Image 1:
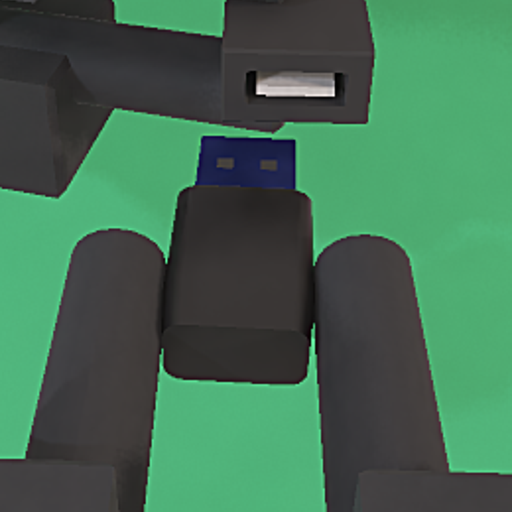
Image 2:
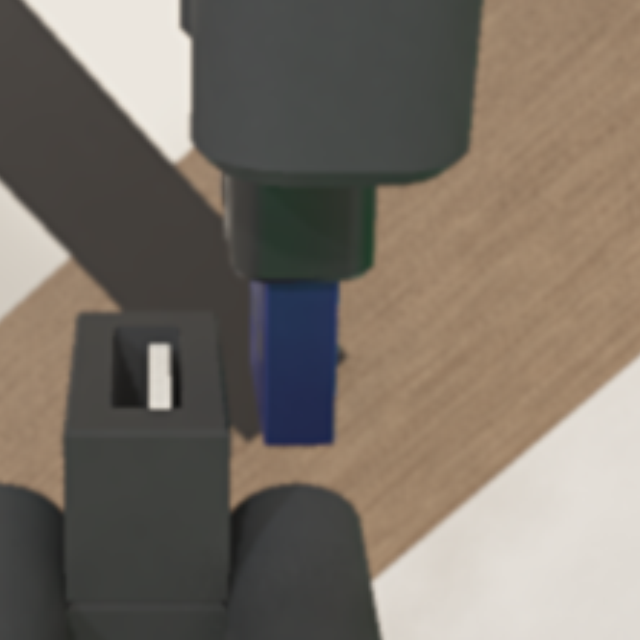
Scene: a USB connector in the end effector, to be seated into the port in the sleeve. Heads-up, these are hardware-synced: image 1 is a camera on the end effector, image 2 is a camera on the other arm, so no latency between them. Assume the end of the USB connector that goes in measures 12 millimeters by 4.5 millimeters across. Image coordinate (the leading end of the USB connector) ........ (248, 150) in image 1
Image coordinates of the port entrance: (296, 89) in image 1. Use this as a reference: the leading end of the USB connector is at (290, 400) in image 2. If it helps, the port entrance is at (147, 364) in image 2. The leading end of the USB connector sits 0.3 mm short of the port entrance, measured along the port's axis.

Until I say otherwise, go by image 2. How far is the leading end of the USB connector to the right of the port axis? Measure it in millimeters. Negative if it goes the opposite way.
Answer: +10
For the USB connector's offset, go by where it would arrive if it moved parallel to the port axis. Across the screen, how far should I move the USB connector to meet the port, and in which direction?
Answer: 10 mm to the left
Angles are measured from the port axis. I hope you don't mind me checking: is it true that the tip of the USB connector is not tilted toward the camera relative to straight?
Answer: Yes
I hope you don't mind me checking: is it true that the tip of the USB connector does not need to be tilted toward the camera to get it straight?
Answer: No
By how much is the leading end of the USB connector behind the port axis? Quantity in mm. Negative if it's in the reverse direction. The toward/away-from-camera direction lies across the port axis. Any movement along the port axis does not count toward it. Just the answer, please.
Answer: -5
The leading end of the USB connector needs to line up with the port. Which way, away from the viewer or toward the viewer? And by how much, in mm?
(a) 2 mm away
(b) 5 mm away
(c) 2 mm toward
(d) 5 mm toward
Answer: b
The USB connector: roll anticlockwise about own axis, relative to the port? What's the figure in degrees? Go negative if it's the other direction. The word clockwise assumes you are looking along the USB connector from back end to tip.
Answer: 0.0
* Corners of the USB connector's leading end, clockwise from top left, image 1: (201, 134), (296, 138), (294, 166), (201, 162)
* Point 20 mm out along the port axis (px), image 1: (302, 199)
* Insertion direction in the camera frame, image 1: [0.04, -0.53, 0.85]
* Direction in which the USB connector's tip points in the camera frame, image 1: [0.06, -0.51, 0.86]
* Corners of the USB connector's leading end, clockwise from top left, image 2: (249, 357), (313, 355), (335, 448), (263, 450)
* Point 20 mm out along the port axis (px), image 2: (147, 89)
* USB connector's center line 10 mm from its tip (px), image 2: (292, 262)
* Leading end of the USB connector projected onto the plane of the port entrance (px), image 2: (289, 404)
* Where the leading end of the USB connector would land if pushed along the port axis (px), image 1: (248, 148)
